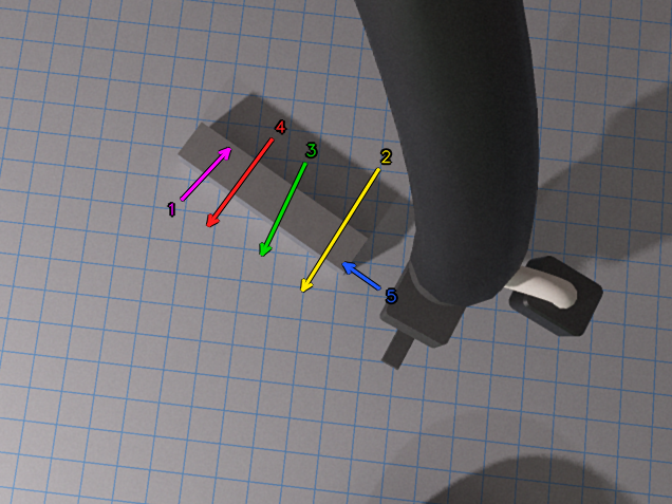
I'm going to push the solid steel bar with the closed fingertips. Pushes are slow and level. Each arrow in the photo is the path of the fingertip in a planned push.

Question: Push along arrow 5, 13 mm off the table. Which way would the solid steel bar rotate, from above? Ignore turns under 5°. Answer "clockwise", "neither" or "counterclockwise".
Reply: neither
